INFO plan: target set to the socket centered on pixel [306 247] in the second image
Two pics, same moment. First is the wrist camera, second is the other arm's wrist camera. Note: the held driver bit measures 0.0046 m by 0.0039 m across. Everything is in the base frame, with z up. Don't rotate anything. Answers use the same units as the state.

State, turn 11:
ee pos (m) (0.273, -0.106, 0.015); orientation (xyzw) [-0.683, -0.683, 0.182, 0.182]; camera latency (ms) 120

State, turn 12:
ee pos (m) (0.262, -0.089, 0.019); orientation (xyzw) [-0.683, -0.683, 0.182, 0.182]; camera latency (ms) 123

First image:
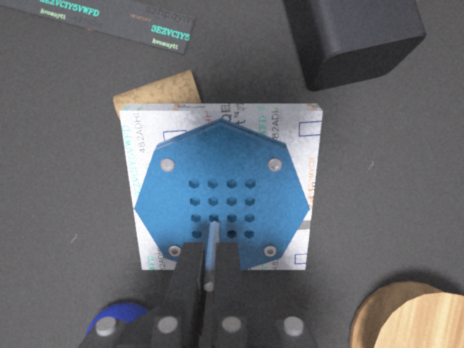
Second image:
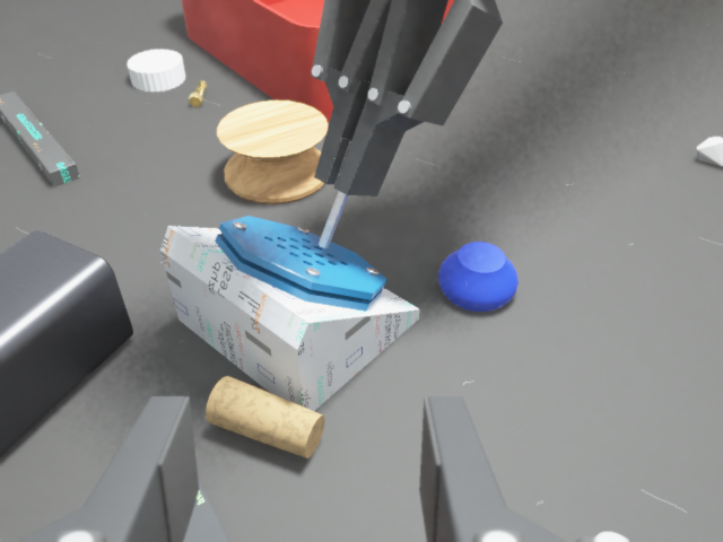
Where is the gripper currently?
(0.262, -0.089, 0.019)
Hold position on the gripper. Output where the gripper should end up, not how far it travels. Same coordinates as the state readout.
(0.262, -0.089, 0.019)
